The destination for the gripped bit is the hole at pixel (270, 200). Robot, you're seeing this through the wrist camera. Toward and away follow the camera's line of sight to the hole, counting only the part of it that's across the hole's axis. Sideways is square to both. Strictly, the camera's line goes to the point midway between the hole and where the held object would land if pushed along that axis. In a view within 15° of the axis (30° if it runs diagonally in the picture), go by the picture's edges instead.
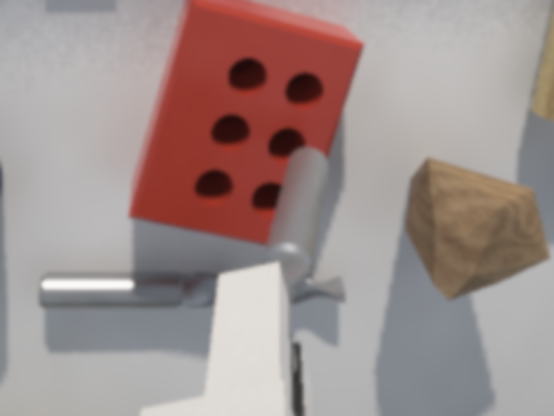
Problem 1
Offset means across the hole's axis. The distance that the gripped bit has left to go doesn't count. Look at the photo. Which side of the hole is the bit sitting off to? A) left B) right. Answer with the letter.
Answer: B

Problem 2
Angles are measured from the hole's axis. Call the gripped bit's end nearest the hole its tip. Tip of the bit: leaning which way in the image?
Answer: Right

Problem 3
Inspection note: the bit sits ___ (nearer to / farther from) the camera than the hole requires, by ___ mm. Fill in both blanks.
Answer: Nearer to, 10.3 mm

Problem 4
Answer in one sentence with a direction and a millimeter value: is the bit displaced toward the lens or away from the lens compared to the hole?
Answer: It is displaced 10.3 mm toward the lens.

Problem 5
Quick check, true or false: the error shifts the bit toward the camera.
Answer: True
